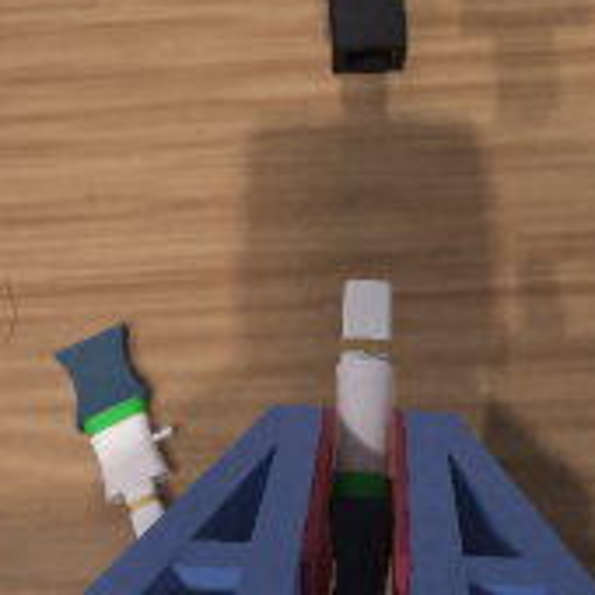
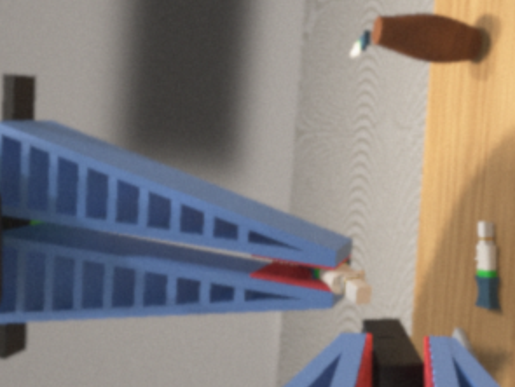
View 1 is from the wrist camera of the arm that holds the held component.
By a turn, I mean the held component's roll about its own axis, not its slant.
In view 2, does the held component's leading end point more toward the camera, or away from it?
Toward
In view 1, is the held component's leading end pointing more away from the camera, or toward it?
Away
